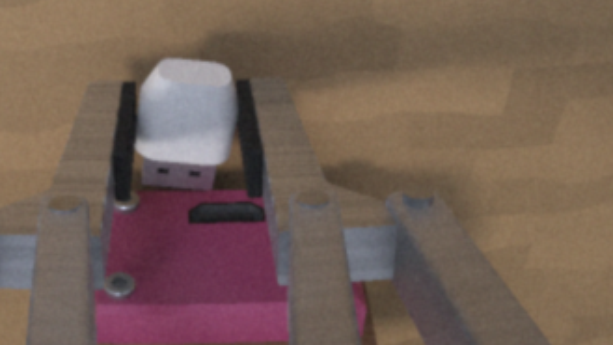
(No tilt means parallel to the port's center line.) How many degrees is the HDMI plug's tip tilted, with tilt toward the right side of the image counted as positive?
-9°
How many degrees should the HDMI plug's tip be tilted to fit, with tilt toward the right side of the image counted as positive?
9°
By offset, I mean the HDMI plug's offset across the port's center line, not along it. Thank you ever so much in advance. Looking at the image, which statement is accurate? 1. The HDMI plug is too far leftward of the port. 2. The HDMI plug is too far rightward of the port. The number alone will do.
1
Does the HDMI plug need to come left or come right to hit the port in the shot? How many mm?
Right, 10 mm
